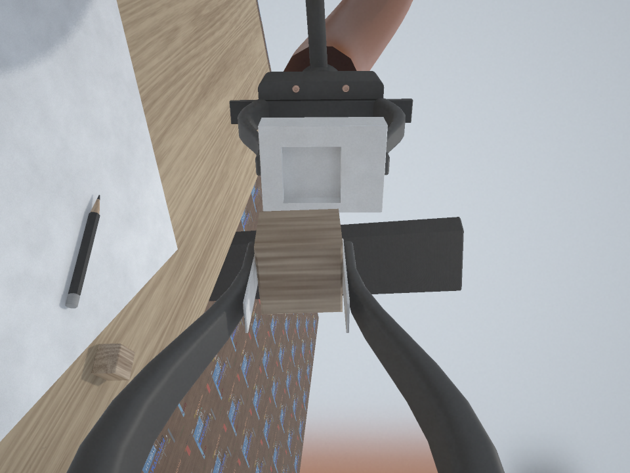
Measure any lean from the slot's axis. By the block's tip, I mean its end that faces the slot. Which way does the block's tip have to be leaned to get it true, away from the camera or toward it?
Away

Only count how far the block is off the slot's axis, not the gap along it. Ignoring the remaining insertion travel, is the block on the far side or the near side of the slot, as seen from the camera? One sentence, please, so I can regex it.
It is on the far side.

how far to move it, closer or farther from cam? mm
closer, 2.2 mm

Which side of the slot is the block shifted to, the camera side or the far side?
The far side, 2.2 mm.

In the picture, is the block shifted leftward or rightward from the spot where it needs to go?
It's shifted leftward.
